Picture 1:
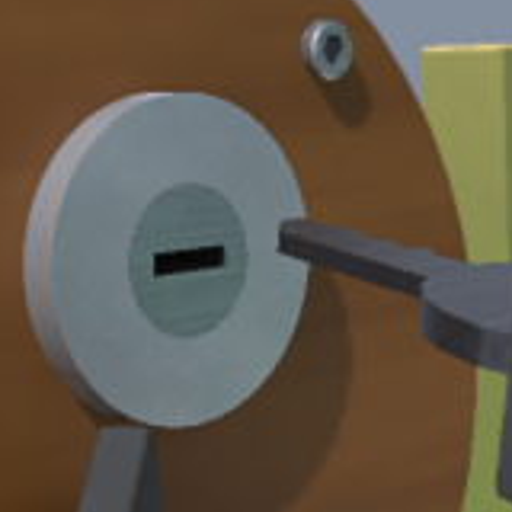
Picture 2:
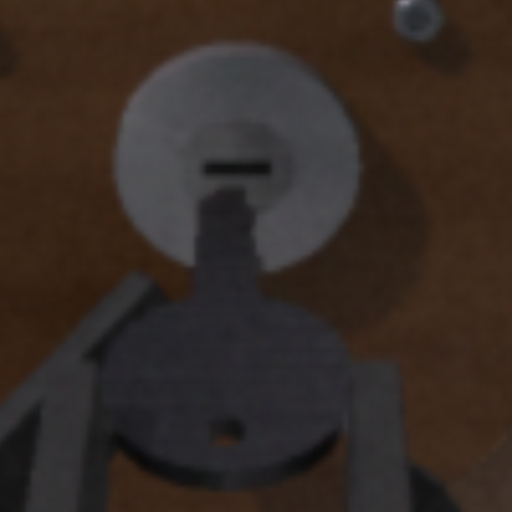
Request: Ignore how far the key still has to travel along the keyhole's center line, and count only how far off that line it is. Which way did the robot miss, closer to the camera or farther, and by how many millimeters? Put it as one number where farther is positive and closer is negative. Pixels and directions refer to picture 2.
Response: -3.4 mm

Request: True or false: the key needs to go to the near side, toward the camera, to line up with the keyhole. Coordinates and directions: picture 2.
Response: False

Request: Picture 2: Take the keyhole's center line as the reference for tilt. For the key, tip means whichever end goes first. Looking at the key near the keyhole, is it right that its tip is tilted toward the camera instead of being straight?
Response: Yes

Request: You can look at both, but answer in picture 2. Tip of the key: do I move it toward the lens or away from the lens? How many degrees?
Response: Away from the lens, 10°
